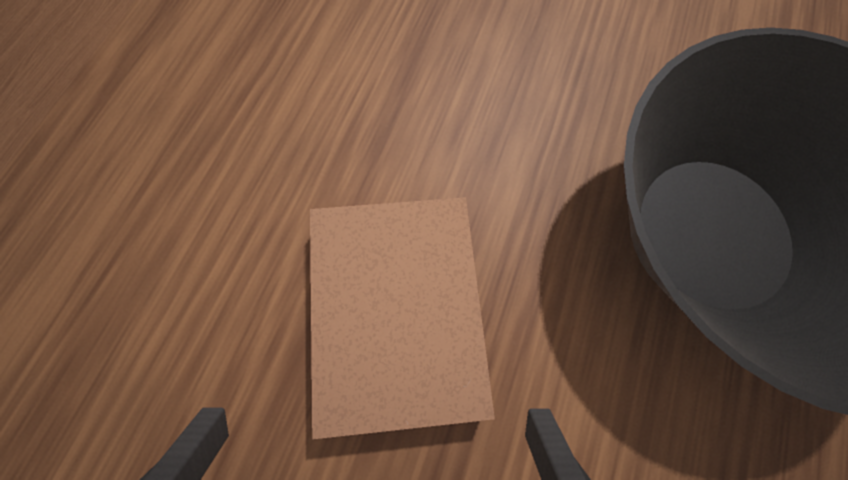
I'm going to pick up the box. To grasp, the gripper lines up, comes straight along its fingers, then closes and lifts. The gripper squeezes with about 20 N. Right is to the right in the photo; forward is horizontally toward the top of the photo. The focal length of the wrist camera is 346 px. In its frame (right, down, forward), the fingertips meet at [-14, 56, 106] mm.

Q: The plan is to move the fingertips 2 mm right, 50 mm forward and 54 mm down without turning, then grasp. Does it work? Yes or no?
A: Yes
